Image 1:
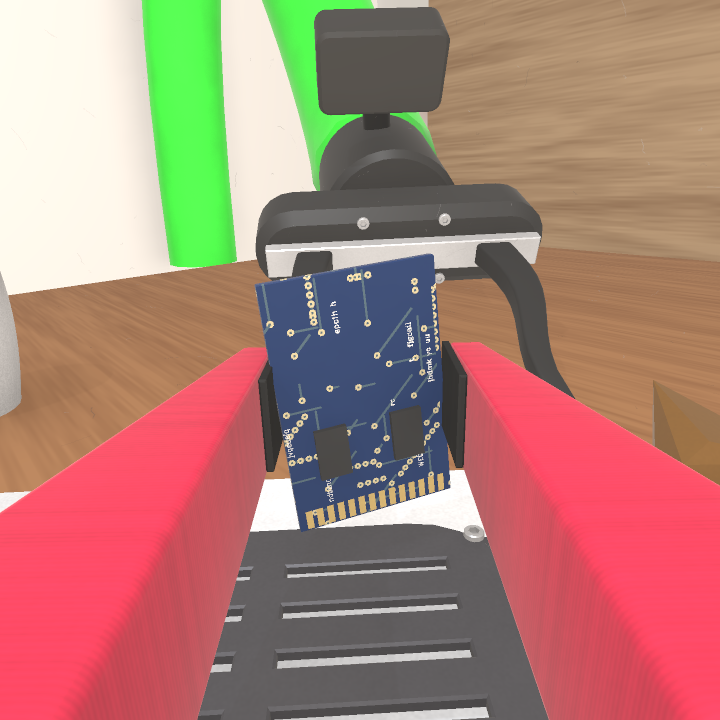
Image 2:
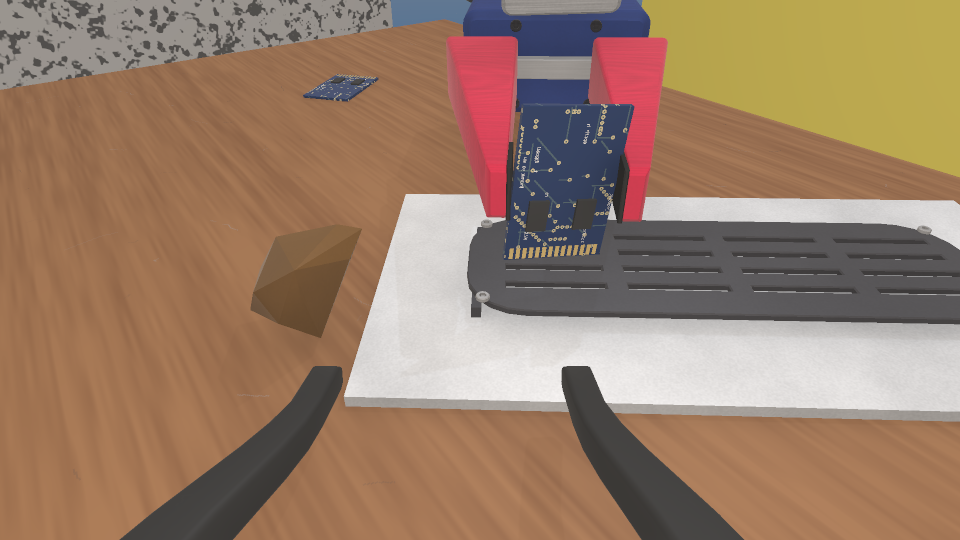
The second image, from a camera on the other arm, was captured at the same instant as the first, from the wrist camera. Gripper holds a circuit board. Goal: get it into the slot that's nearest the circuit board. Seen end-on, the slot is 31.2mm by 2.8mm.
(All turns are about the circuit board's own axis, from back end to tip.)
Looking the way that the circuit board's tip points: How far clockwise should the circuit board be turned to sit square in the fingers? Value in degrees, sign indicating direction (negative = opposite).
17
